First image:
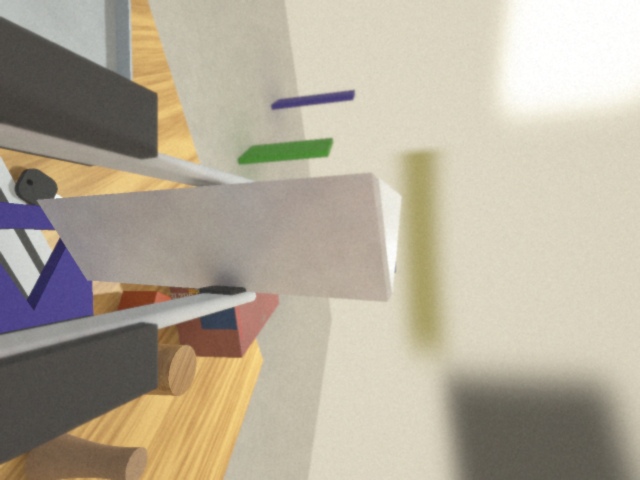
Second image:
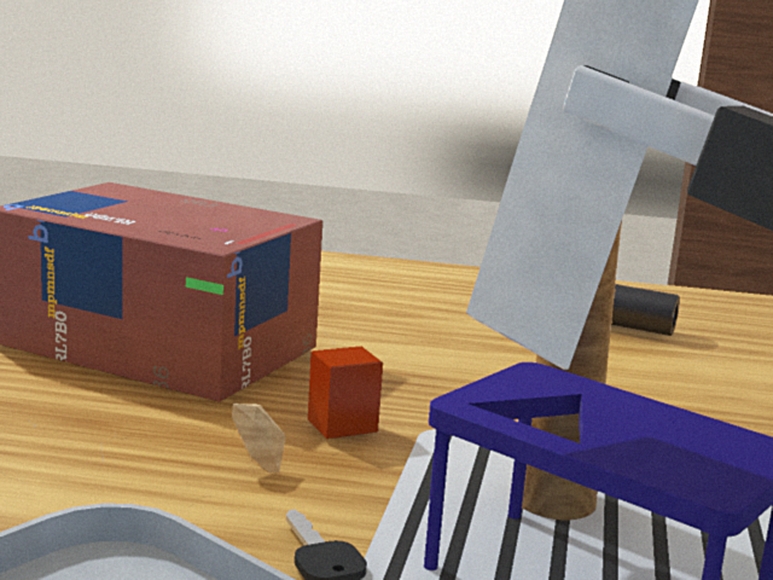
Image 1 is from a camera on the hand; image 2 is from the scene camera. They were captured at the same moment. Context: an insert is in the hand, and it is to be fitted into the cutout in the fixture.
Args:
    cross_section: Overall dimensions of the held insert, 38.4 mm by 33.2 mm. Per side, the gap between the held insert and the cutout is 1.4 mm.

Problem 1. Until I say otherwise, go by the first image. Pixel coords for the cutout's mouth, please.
(32, 255)
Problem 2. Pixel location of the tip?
(85, 230)
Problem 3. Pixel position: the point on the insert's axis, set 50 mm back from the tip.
(170, 228)
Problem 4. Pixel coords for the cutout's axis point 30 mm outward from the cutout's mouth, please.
(88, 254)
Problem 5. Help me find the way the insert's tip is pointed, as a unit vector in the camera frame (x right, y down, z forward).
[-0.92, 0.00, 0.39]
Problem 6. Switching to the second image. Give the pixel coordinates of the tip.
(533, 337)
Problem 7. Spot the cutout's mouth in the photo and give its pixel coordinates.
(543, 413)
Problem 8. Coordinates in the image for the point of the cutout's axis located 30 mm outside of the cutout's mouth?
(553, 325)
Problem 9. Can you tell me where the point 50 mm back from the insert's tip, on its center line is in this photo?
(584, 187)
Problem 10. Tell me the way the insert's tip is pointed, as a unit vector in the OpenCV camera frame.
[-0.25, 0.90, 0.37]
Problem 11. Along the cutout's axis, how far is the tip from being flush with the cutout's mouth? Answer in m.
0.0282 m
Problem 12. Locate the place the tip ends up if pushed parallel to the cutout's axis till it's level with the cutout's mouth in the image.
(524, 421)
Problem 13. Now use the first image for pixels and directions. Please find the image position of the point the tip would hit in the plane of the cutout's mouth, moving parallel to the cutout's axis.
(33, 232)
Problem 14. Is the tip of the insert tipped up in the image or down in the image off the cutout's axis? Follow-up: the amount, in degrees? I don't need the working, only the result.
up, 1.7°
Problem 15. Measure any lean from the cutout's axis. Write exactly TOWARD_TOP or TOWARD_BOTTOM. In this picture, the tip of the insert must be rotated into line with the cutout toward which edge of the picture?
TOWARD_BOTTOM
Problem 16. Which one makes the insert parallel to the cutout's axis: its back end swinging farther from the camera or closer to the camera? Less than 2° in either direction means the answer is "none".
farther
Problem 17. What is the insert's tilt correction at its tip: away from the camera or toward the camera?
The tip needs 11.9° toward the camera.
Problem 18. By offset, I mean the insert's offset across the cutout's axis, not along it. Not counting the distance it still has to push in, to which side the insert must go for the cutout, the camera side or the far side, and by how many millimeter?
To the camera side, 1.1 mm.
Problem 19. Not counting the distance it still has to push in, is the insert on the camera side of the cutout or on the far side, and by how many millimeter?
On the far side, 1.1 mm.
